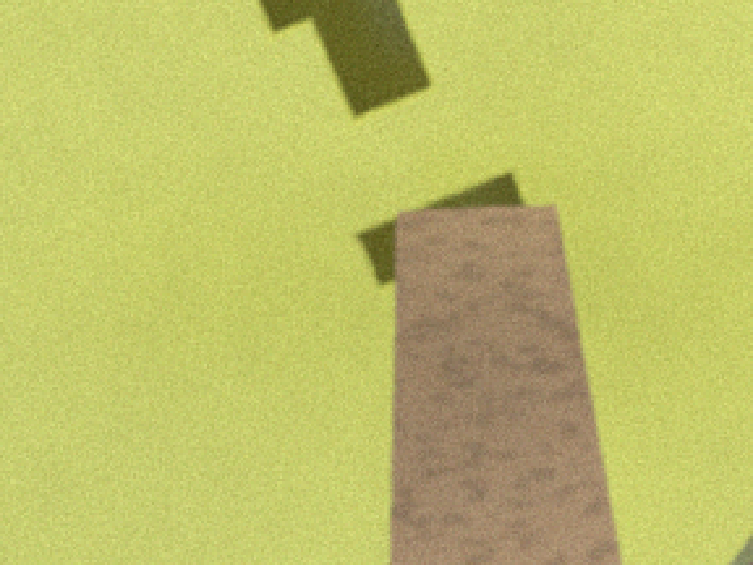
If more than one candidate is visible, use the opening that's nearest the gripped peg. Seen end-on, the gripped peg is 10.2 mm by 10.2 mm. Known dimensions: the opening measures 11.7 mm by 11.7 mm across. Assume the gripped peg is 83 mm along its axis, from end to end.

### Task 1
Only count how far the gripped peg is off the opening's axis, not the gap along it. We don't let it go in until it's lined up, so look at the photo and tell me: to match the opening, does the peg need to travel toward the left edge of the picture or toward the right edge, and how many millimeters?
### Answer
Toward the left edge, 1.3 mm
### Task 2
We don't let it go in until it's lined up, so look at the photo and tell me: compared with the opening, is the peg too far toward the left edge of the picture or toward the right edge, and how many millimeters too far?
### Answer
Toward the right edge, 1.3 mm
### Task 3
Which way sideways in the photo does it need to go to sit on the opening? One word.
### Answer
left
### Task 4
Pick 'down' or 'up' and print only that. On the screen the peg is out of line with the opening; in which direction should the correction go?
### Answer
down
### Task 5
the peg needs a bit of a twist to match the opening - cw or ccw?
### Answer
ccw
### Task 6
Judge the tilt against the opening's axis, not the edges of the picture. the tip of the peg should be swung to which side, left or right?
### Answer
right
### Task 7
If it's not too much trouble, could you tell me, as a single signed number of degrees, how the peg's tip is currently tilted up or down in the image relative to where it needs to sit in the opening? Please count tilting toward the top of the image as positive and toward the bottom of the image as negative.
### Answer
+6.9°
